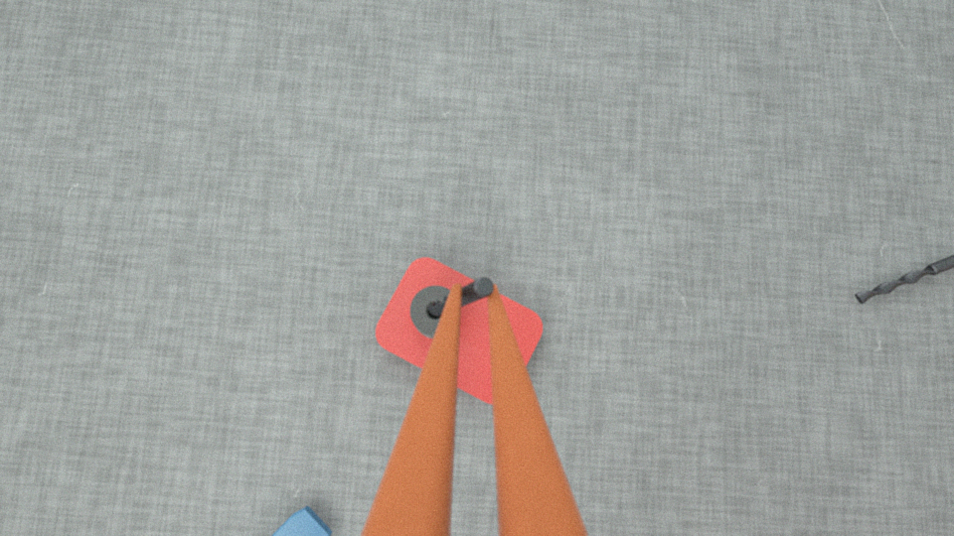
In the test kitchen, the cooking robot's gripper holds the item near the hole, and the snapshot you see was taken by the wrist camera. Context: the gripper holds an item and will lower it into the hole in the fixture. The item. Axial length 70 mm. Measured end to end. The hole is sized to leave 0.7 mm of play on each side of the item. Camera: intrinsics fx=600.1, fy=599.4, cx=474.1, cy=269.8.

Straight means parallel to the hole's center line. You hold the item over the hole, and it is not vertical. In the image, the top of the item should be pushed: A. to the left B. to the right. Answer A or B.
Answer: A
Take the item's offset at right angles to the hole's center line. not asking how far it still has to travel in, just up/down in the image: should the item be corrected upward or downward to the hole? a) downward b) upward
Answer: b
